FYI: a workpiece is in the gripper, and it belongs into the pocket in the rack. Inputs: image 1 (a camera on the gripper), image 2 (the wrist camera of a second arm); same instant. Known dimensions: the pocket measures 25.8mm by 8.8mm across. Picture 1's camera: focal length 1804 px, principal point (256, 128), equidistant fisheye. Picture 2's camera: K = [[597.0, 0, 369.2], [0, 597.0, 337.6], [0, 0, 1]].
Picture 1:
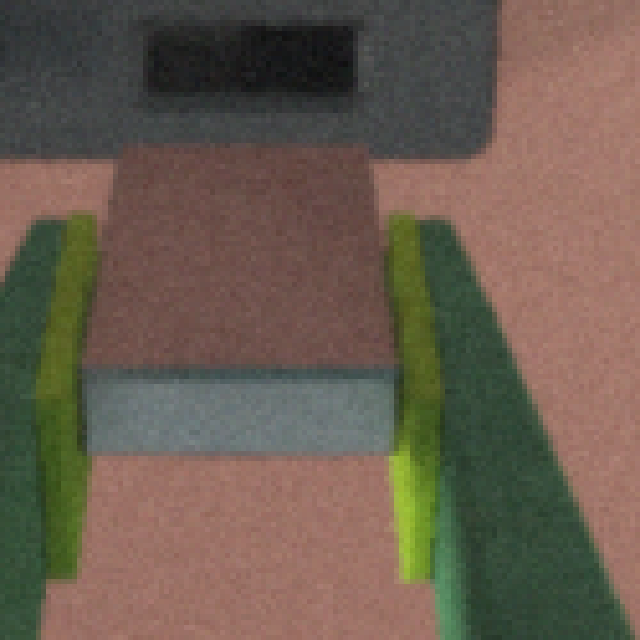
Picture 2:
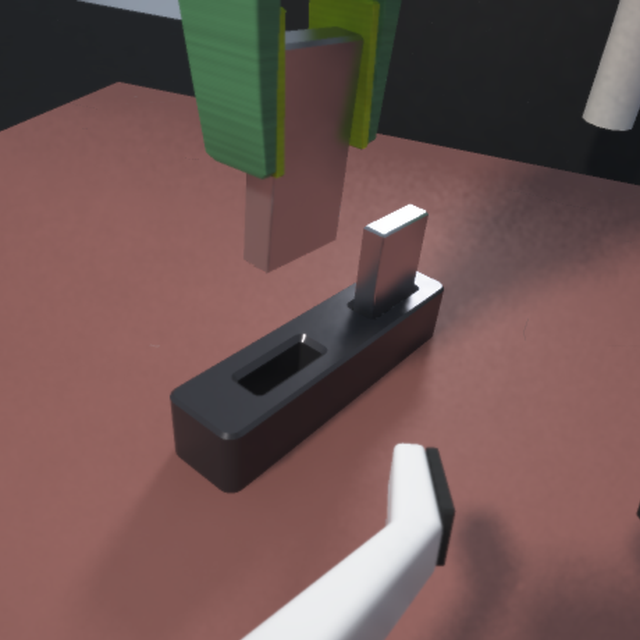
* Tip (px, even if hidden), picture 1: (244, 179)
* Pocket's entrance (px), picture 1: (250, 64)
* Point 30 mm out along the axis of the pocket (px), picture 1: (249, 165)
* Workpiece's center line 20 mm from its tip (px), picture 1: (242, 261)
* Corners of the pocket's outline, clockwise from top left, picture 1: (140, 29), (359, 29), (357, 99), (142, 99)
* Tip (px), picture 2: (291, 251)
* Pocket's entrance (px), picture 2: (281, 362)
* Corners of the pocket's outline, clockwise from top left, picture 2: (235, 377), (300, 336), (323, 349), (259, 392)
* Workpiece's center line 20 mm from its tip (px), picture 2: (298, 173)
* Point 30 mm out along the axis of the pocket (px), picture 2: (286, 270)
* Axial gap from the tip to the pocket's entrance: 3.6 cm
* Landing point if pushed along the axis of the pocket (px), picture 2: (285, 363)
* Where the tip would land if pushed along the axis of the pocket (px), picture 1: (245, 56)
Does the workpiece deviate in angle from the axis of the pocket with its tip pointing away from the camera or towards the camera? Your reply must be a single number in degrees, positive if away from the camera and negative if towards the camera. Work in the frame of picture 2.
1
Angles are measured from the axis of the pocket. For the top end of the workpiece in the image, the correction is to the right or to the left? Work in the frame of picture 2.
left
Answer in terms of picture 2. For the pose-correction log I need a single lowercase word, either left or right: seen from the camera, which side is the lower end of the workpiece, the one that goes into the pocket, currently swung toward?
left
